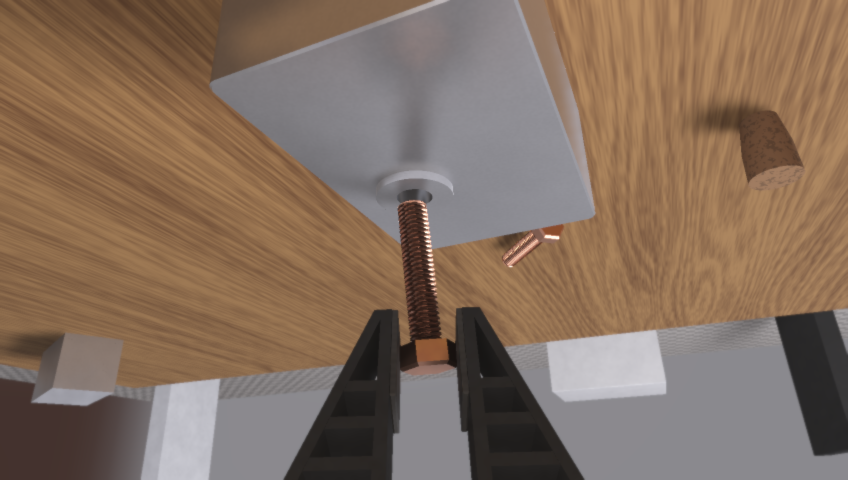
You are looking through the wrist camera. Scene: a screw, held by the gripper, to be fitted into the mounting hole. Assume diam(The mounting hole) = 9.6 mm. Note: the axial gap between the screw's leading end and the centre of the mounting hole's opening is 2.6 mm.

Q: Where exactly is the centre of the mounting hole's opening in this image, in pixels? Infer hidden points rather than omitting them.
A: (414, 197)
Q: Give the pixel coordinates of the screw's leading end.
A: (411, 206)
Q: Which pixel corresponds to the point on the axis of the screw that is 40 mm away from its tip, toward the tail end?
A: (428, 357)
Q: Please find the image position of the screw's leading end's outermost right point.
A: (426, 205)
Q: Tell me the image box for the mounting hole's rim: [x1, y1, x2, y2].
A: [396, 189, 432, 205]
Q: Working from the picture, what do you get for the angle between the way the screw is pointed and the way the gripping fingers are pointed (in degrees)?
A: 27°
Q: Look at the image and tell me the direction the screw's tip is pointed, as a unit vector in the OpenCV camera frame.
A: [-0.10, -0.91, 0.40]
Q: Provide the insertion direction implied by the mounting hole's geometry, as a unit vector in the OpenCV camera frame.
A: [-0.03, -0.92, 0.40]
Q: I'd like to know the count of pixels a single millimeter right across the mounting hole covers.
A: 3.8
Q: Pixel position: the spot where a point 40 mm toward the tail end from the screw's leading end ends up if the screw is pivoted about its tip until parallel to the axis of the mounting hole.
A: (415, 357)
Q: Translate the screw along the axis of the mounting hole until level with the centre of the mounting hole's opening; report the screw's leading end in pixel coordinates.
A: (411, 197)
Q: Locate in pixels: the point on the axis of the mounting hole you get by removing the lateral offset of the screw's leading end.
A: (414, 206)
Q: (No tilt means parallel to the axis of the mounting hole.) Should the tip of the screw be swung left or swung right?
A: It should be swung right.
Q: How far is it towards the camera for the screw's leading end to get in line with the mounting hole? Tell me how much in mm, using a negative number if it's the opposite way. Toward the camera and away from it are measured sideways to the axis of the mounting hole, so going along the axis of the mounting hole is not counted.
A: -0.2
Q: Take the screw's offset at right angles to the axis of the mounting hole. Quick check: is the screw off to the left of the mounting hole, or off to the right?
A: It's off to the left.
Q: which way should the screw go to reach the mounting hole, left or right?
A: right
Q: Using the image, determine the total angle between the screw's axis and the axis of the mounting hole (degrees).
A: 4°
